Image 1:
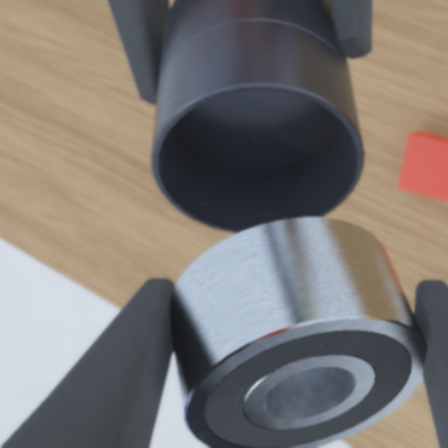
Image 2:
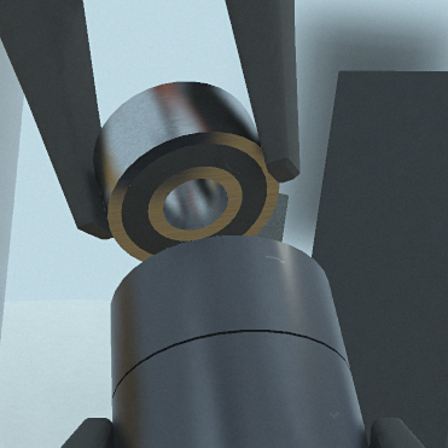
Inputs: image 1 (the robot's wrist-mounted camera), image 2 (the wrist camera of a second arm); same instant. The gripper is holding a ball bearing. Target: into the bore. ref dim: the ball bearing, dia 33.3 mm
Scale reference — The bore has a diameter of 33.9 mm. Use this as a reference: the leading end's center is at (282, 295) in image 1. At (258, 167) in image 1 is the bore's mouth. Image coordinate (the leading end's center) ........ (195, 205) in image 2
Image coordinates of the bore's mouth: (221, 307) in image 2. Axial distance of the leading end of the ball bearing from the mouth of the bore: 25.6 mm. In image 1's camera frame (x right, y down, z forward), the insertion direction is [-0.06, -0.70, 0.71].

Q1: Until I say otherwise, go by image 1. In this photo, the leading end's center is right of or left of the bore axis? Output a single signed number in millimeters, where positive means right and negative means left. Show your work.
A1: Leading end at (282, 295), bore at (258, 167)
Gap along the axis ≈ 25.6 mm
Pushed straight in, it lands at (274, 171)
Its miss has a component of 15.8 px right
Scale that way ≈ 5.86 px/mm
Offset = 15.8 / 5.86 = 2.7 mm
Answer: 2.7
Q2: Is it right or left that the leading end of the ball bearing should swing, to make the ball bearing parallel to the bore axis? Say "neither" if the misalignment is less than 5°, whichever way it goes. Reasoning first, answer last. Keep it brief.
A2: Leading end at (282, 295)
10 mm back along its center line: (298, 353)
If it were straight, that would be at (285, 355)
The difference has a component of 13.2 px right
At about 7.28 px/mm, that's 13.2 / 7.28 = 1.8 mm
Its rear end leans asin(1.8 / 10) = 10° that way, so its leading end points left
Answer: right
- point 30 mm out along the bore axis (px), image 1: (264, 318)
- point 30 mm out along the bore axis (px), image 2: (204, 180)
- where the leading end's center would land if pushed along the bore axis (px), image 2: (208, 315)
